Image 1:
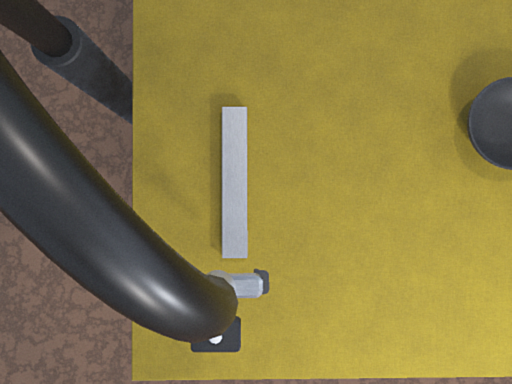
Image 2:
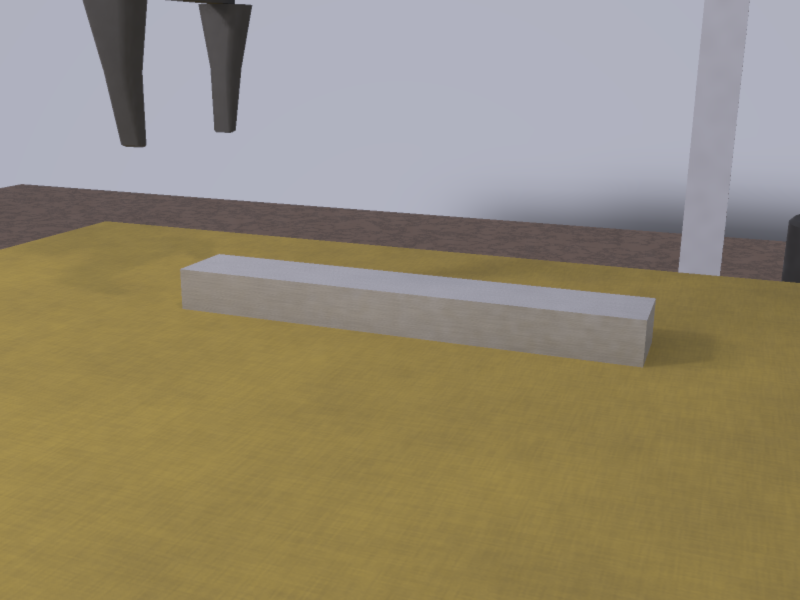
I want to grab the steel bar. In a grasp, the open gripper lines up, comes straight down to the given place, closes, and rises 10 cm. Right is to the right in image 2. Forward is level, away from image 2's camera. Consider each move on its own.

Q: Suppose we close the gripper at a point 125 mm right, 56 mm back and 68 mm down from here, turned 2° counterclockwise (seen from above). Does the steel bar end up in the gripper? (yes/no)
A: no

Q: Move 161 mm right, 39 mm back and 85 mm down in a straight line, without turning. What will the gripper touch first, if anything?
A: The steel bar

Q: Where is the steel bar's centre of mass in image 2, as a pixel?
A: (405, 303)

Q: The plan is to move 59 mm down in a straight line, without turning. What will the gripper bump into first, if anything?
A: Nothing

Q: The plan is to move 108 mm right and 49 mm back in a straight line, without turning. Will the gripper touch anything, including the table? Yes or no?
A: No
